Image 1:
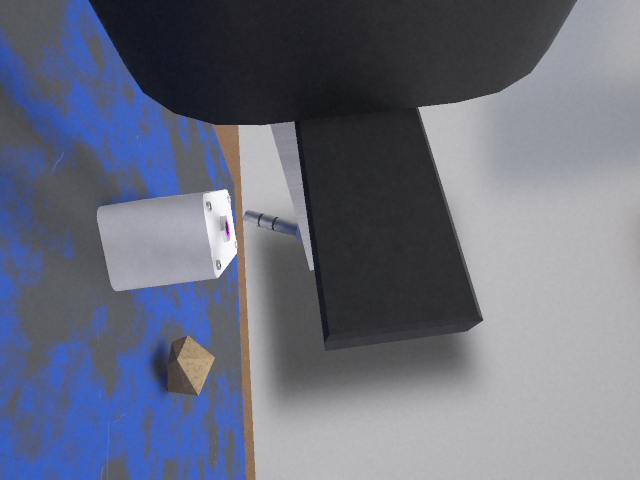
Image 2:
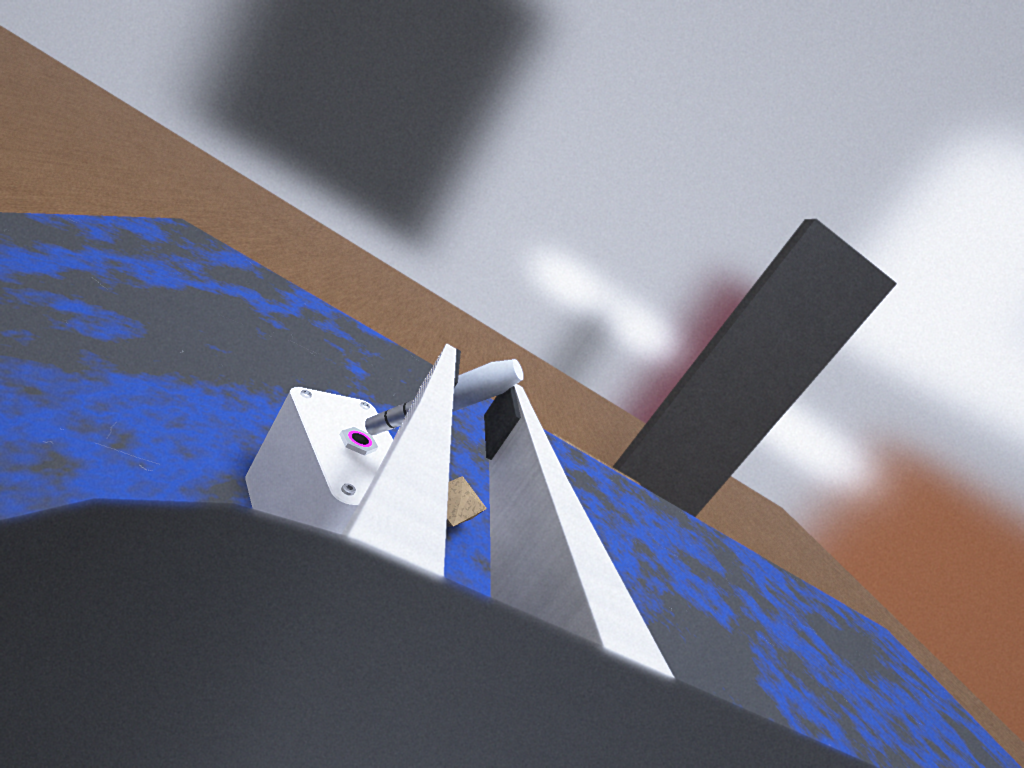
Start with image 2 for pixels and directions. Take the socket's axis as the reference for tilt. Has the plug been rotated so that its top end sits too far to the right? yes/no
yes
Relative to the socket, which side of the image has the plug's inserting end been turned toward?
Left
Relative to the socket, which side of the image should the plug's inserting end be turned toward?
Right
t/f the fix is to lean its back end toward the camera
false
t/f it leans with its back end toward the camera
true
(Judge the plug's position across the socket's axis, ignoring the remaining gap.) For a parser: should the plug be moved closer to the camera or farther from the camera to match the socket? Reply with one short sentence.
It should be moved farther from the camera.
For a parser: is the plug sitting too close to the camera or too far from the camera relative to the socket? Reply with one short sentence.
It is too close to the camera.
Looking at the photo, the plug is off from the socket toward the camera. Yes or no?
Yes
